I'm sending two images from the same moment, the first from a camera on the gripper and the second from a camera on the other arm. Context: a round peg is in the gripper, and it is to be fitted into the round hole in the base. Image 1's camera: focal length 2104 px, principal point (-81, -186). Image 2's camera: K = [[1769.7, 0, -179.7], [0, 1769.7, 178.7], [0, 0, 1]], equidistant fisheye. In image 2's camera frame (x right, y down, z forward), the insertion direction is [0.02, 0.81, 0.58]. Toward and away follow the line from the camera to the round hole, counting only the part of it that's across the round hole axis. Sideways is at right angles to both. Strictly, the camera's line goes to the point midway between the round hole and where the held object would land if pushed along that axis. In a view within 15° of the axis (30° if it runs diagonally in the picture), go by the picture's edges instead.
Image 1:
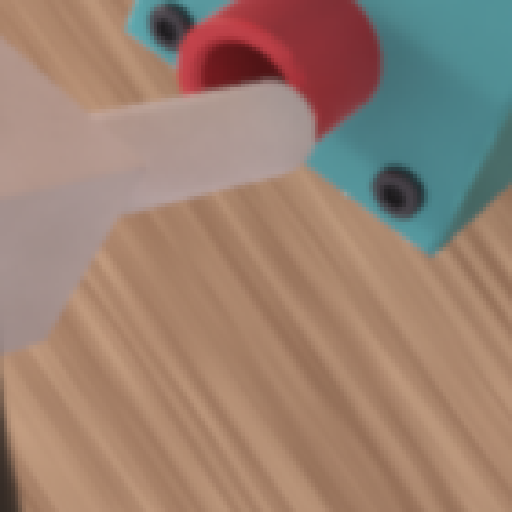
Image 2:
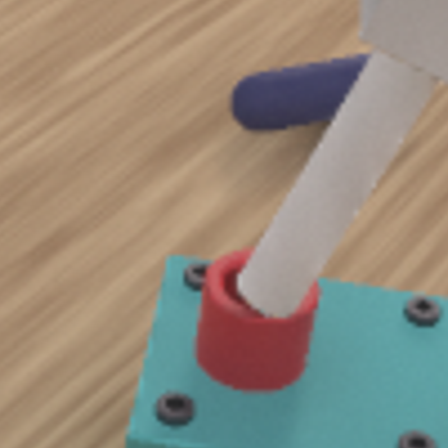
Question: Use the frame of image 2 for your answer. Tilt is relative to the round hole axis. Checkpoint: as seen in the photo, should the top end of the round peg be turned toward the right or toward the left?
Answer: left

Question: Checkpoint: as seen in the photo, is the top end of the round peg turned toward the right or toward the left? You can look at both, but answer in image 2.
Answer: right

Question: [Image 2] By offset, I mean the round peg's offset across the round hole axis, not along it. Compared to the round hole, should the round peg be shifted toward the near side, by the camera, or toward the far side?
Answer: Toward the far side, 4.8 mm.

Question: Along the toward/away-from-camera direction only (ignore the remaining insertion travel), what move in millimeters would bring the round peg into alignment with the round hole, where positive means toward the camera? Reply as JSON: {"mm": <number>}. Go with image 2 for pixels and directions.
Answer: {"mm": -4.8}

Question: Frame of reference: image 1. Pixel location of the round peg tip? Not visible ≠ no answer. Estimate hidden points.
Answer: (276, 127)

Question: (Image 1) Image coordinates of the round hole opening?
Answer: (242, 94)

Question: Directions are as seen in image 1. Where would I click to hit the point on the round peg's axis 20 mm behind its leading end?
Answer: (163, 151)

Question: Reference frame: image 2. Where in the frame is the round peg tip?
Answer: (264, 297)

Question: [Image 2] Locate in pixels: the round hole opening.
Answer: (262, 283)

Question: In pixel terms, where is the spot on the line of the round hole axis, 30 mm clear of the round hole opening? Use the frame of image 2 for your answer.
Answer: (292, 90)

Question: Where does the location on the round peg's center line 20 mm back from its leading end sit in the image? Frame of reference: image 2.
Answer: (338, 179)

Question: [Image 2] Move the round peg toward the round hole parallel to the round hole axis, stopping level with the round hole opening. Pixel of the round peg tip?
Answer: (262, 306)

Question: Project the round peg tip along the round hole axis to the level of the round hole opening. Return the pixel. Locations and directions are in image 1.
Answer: (284, 120)

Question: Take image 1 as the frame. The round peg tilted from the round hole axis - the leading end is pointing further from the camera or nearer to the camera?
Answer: further
